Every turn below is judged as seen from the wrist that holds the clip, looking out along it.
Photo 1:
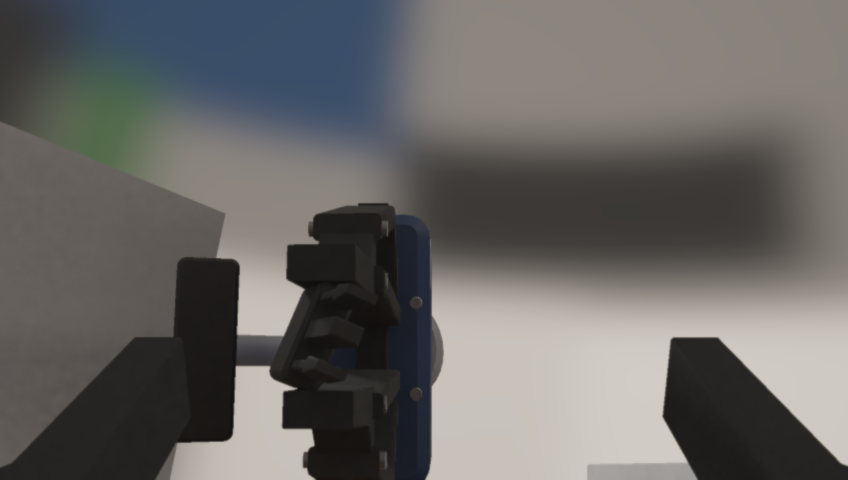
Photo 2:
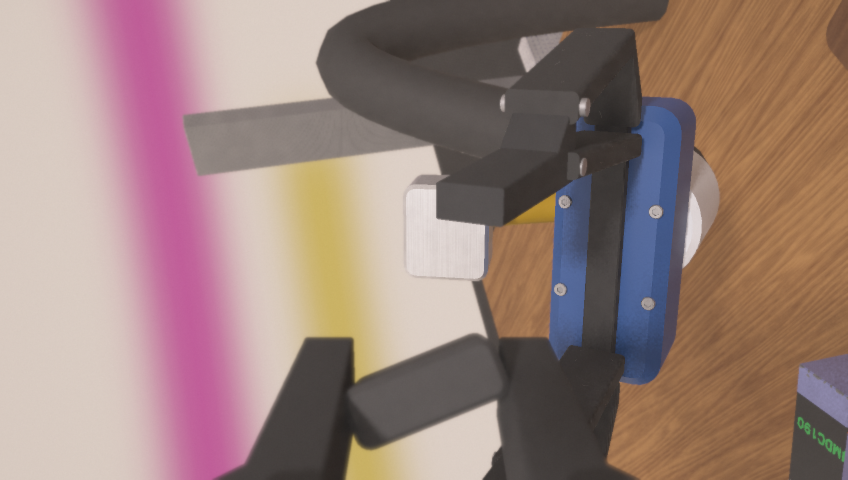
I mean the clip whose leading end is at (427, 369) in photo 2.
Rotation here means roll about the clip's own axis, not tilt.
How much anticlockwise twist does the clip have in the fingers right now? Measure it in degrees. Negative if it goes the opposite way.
+22
